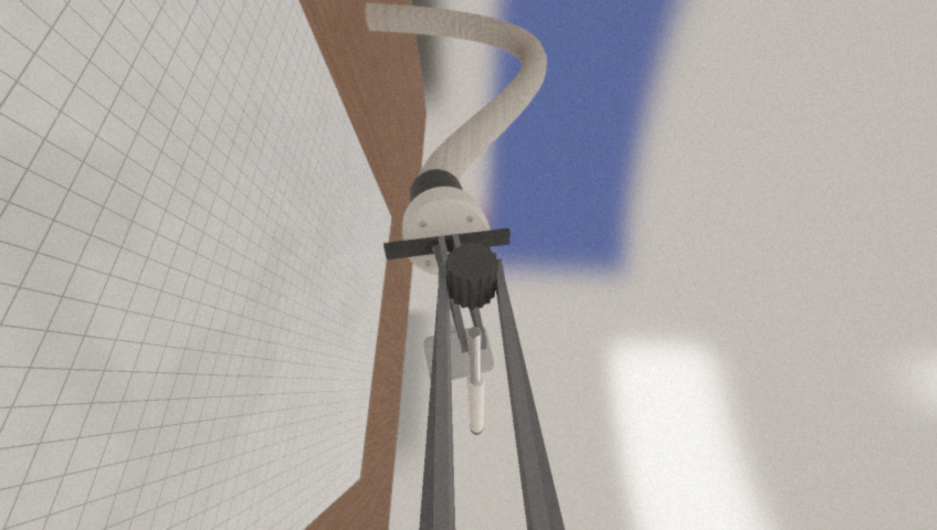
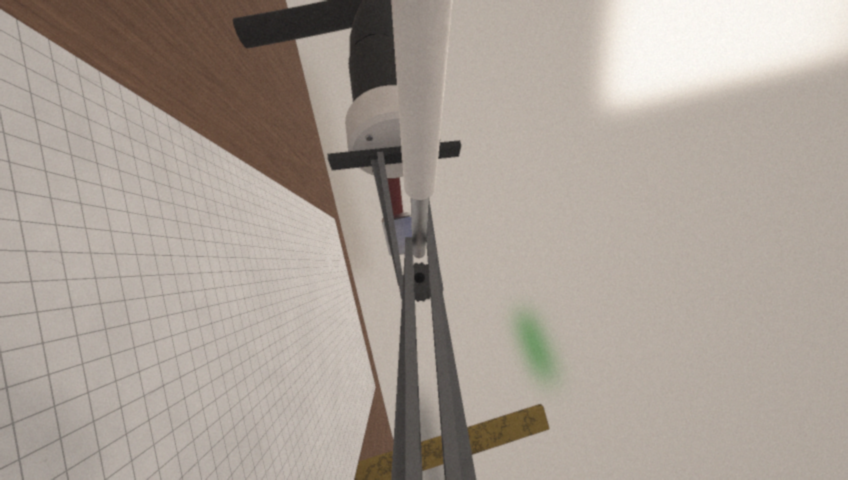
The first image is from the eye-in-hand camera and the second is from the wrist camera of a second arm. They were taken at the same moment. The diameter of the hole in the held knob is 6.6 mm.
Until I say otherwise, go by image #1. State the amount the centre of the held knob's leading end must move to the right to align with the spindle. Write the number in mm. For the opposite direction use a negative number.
0.5

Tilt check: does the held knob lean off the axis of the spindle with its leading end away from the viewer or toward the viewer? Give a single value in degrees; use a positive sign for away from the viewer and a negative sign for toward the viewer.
-1

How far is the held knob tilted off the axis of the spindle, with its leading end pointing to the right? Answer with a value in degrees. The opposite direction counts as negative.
-2

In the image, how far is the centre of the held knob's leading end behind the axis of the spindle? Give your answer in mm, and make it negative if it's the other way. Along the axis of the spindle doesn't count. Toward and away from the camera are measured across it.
3.8

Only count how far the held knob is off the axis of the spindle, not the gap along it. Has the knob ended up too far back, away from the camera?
Yes

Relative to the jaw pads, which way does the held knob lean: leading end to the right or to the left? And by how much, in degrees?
4° left
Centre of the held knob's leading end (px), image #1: (471, 289)
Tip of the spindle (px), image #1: (474, 332)
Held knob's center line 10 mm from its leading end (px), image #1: (472, 273)
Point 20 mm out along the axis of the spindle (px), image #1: (473, 307)
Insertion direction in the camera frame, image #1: [0.02, 0.66, 0.75]
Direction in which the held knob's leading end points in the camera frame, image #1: [-0.02, 0.68, 0.74]
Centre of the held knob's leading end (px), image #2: (419, 277)
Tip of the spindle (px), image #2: (418, 252)
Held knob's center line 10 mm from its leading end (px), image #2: (419, 283)
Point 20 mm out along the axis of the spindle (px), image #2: (418, 267)
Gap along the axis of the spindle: 27.0 mm
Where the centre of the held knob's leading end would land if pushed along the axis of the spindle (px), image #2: (419, 260)
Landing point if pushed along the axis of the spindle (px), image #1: (472, 324)
